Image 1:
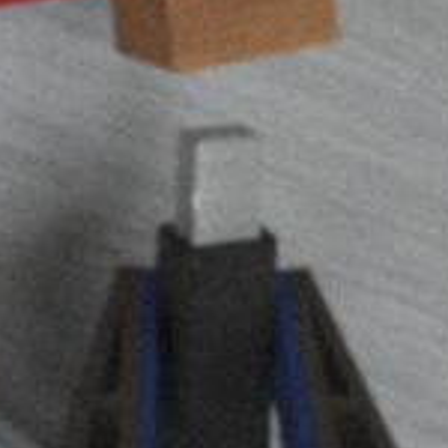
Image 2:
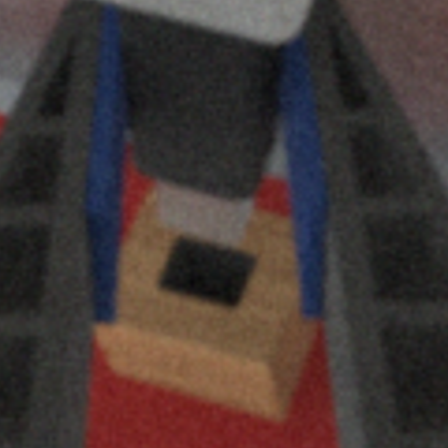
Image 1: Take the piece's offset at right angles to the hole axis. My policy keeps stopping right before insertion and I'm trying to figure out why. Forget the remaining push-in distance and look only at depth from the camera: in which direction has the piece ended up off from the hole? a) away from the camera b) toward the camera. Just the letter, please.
a

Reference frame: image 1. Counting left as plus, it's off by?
1.6 mm

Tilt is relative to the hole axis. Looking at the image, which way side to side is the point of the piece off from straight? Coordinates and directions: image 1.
Right
